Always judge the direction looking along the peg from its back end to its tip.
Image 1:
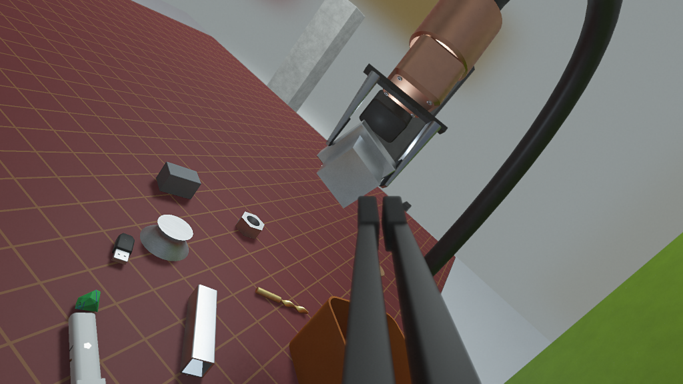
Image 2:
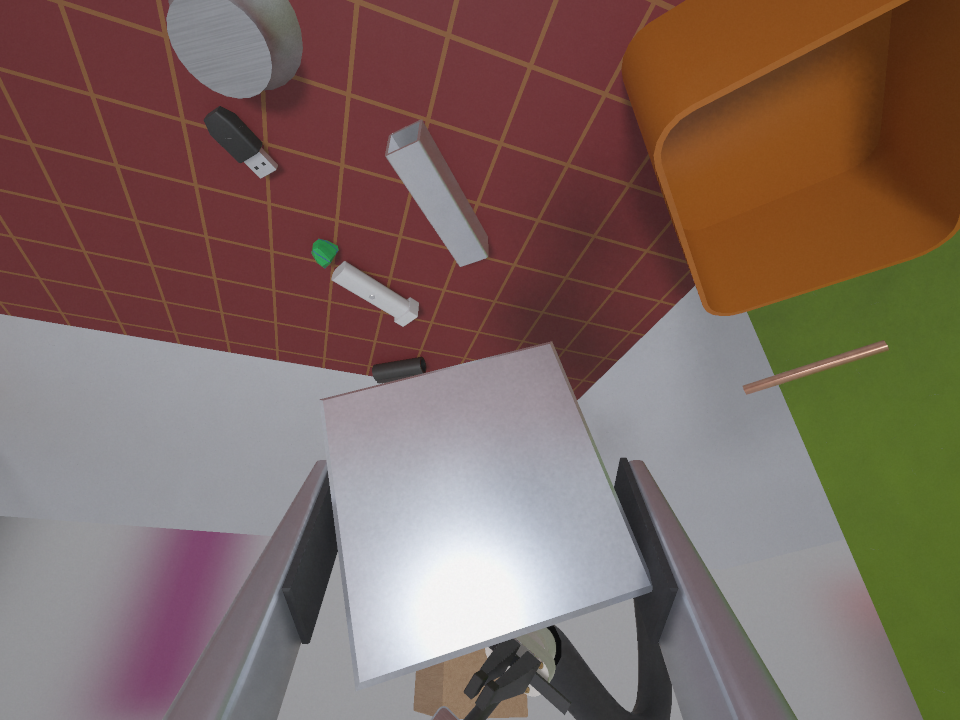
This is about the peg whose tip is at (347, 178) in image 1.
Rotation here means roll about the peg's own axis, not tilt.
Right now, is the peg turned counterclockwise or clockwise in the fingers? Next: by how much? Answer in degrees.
Counterclockwise, 16°
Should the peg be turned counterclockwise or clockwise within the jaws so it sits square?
Clockwise
